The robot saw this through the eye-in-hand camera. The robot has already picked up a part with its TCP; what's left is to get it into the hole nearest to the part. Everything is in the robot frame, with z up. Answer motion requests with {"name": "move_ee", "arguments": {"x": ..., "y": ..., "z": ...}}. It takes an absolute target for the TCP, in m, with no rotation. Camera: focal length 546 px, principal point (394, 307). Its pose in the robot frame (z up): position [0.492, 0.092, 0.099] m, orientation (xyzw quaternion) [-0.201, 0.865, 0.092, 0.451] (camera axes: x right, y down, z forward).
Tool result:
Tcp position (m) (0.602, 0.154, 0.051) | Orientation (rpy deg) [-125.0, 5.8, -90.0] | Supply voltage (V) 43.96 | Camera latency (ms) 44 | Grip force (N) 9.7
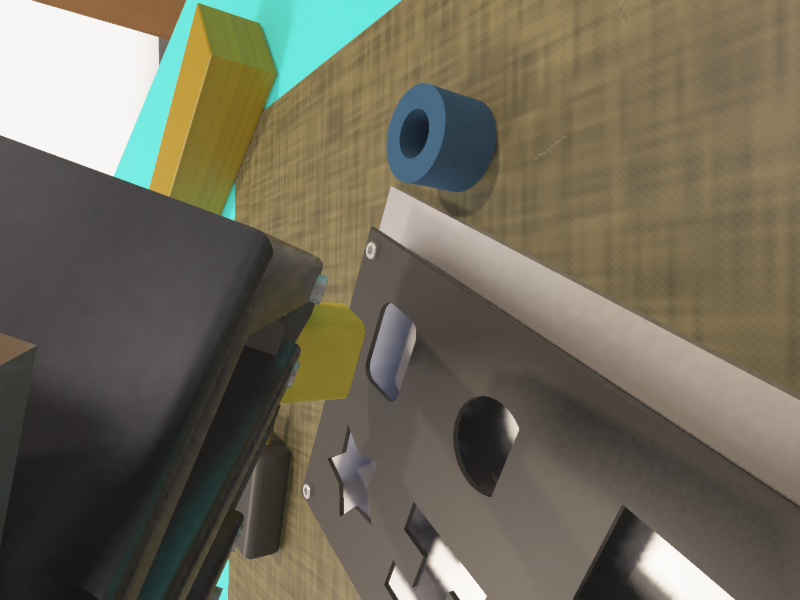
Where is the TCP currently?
(0.602, 0.154, 0.051)
